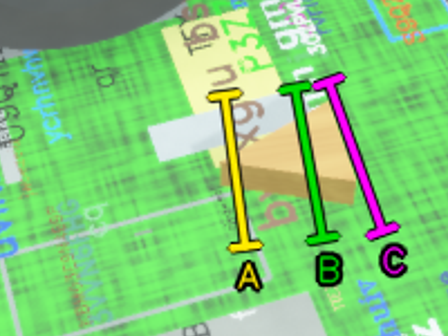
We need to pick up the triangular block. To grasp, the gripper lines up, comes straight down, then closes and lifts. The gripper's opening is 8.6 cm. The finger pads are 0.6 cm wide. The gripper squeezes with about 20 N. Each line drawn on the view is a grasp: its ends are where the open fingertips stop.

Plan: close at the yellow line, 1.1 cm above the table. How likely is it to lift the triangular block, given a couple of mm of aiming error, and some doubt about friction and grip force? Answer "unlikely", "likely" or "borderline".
likely
